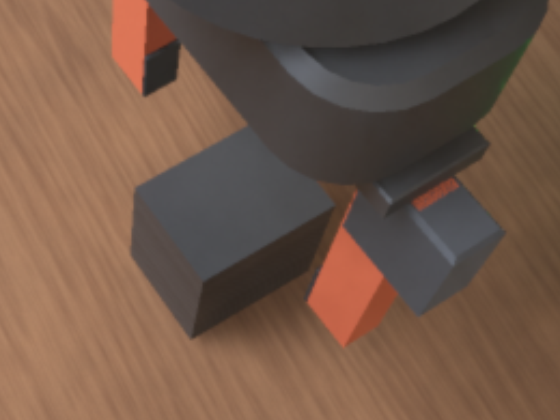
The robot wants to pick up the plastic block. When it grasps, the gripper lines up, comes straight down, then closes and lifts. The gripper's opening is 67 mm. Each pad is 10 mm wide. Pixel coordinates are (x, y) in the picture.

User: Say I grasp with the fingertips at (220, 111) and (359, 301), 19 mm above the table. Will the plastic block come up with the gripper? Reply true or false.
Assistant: true
